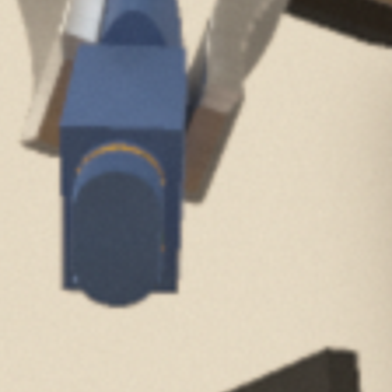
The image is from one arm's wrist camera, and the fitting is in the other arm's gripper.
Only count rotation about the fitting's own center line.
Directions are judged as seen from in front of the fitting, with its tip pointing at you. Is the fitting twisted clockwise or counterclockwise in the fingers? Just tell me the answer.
counterclockwise

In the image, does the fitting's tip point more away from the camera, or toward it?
toward
